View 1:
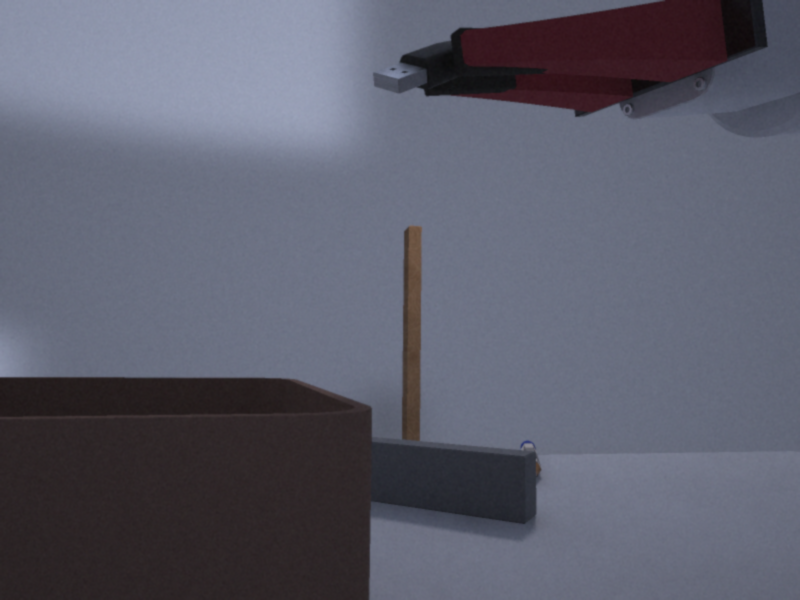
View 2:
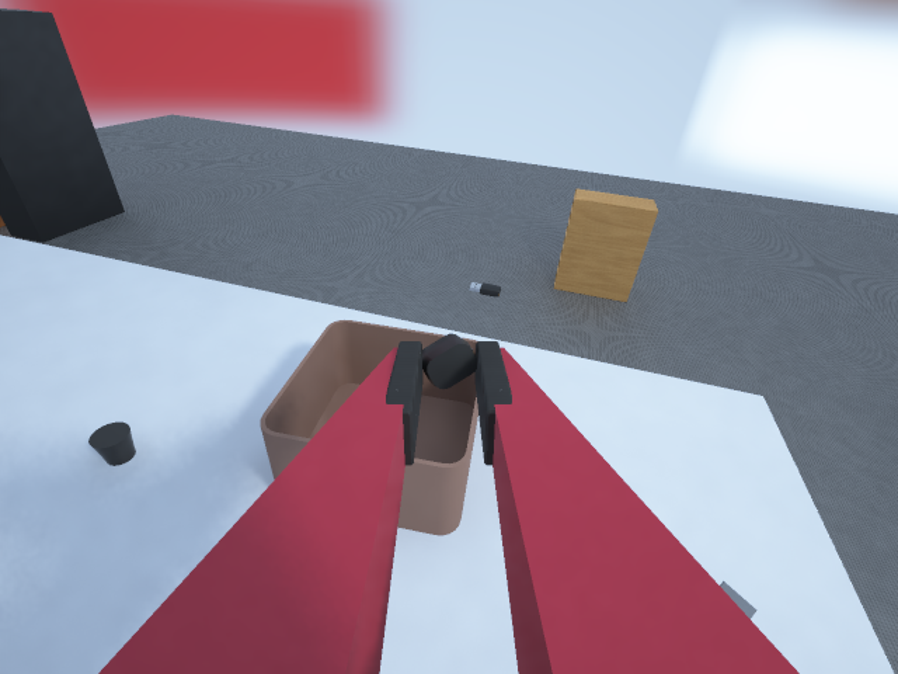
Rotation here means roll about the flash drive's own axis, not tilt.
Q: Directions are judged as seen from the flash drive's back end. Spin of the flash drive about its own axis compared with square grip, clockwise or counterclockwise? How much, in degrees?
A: Counterclockwise, 31°

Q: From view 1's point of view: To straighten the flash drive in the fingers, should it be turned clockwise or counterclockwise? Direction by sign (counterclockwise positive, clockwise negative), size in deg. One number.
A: +31
